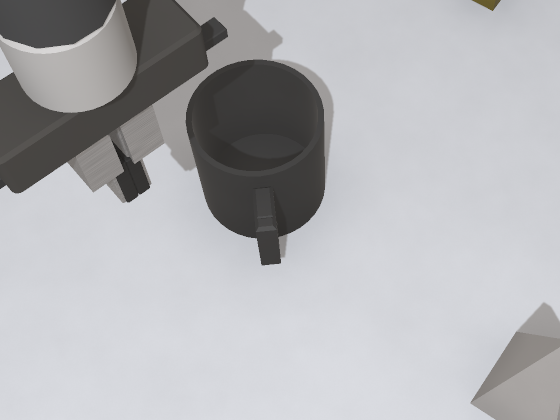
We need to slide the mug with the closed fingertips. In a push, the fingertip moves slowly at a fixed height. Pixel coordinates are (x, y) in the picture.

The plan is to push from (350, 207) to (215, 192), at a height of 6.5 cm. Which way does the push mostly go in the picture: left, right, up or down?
left

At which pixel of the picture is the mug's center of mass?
(261, 166)

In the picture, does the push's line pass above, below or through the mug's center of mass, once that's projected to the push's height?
Below it

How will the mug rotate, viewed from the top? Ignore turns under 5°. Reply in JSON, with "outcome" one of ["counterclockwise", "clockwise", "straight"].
{"outcome": "clockwise"}
